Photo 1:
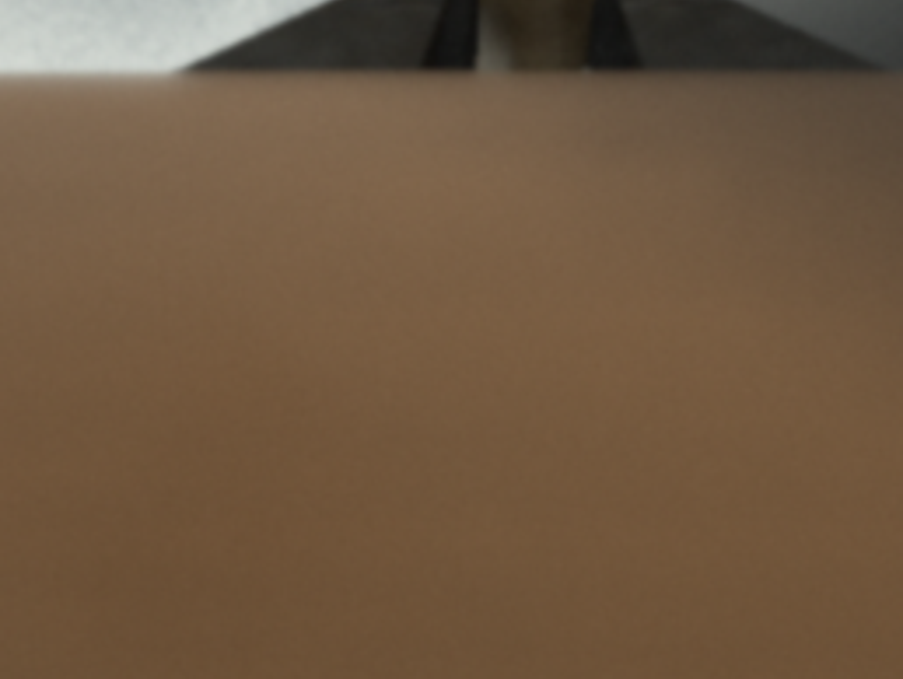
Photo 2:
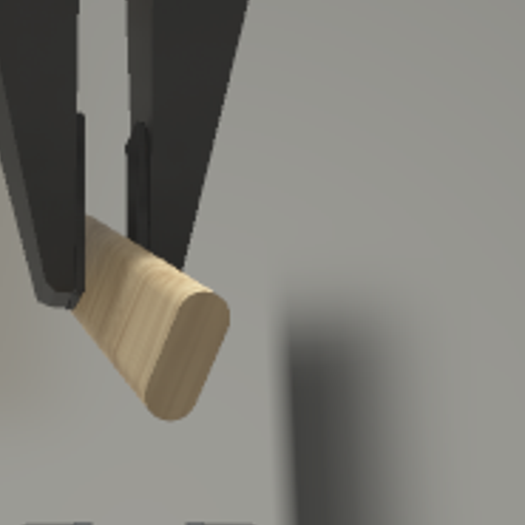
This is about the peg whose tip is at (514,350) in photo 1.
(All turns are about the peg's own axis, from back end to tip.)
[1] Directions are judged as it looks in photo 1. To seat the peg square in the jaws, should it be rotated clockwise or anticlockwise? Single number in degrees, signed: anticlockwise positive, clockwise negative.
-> -15
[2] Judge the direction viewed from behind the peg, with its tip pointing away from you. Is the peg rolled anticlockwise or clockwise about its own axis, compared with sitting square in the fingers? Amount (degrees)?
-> 15° anticlockwise
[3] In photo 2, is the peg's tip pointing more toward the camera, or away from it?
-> toward
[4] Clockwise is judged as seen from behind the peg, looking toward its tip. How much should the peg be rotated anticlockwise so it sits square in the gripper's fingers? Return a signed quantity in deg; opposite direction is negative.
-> -15
